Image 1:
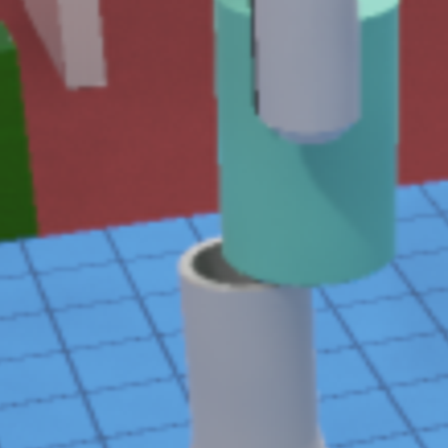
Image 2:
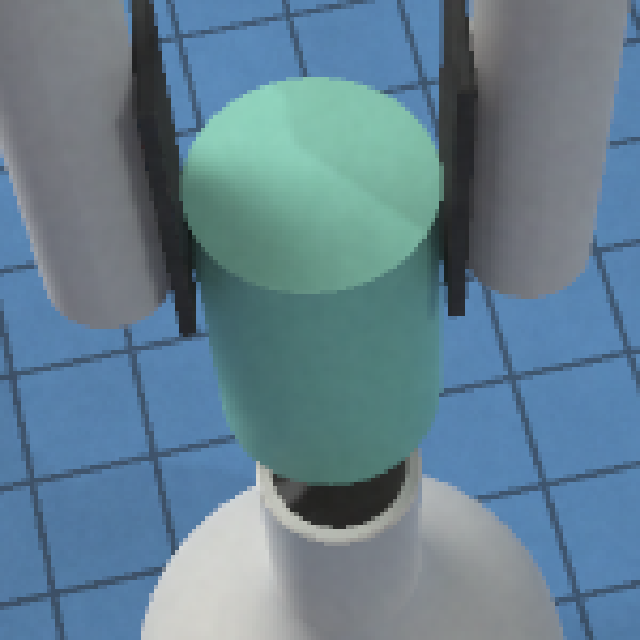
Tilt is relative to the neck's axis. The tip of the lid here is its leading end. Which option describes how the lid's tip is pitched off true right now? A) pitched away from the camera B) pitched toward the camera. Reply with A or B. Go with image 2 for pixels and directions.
B

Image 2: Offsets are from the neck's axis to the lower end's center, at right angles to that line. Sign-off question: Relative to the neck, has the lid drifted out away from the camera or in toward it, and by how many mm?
Out away from the camera, 6.6 mm
